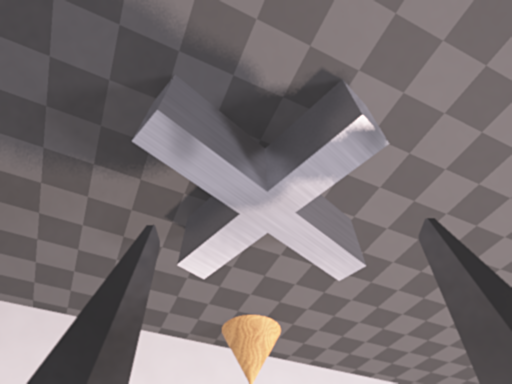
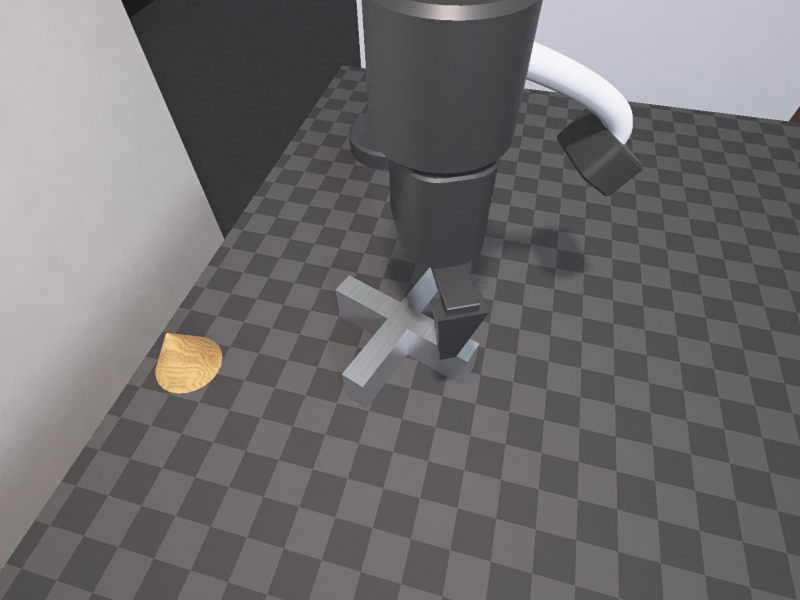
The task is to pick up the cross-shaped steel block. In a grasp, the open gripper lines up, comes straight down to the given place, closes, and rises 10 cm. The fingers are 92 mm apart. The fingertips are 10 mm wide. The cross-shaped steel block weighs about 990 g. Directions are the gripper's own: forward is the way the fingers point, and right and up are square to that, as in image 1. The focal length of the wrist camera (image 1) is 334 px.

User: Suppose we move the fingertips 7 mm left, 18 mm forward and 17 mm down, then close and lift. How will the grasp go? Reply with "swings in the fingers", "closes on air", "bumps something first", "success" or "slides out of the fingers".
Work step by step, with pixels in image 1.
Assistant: Open fingertips: [159, 231] and [376, 226]
Their height above the table: 42 mm
Way in: clear.
Between the pads: nothing. They close 8 mm short of it.
Answer: closes on air

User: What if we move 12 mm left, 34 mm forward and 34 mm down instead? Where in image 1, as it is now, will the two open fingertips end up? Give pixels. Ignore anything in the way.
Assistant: [163, 232] and [349, 227]
